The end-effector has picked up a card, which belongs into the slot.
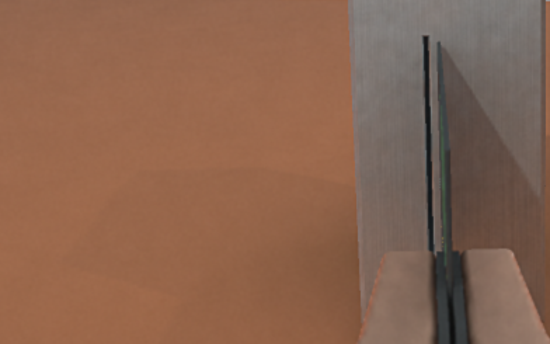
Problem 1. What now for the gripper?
Move the card 2.9 mm to the left and 0.9 mm toward the viewer. Then slide it straight in.
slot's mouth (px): (428, 148)
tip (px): (441, 153)
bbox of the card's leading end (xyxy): [436, 47, 445, 254]
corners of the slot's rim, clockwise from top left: (423, 41), (428, 41), (434, 251), (428, 251)
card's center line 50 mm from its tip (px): (445, 233)
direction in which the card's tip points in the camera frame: [-0.01, -0.20, 0.98]
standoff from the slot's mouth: 1.3 mm
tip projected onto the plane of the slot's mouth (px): (441, 151)
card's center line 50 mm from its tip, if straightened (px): (446, 233)
